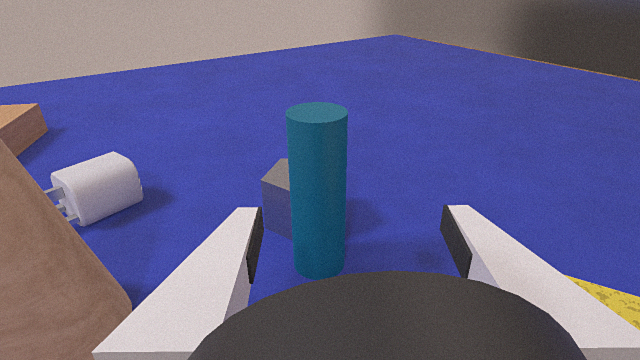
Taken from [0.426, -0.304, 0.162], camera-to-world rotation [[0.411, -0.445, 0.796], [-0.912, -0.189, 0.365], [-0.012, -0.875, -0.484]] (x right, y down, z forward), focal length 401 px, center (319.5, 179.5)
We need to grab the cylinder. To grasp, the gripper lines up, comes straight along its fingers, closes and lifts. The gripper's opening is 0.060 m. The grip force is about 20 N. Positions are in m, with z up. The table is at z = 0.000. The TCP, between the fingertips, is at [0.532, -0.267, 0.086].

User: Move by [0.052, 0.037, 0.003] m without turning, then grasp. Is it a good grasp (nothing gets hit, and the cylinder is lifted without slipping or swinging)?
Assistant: No.

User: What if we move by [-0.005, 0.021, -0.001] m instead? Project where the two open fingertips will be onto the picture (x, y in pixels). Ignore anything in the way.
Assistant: [203, 214] and [375, 212]

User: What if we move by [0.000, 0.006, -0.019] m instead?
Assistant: [254, 257] and [418, 256]

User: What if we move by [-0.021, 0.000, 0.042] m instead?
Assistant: [204, 120] and [450, 117]

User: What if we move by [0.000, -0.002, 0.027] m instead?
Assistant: [260, 146] and [458, 143]

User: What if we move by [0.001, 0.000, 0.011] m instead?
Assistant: [261, 188] and [446, 186]

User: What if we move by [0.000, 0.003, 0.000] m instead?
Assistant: [256, 216] and [433, 214]

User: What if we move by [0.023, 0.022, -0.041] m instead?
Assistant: [254, 254] and [387, 253]
